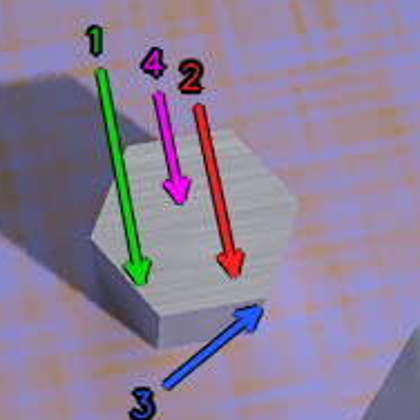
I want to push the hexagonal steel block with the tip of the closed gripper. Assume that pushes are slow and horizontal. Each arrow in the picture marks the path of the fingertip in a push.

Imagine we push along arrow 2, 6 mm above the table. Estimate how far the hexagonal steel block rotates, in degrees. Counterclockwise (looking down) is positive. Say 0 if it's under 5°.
-42

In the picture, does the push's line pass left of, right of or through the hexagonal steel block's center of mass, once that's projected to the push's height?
Right of it
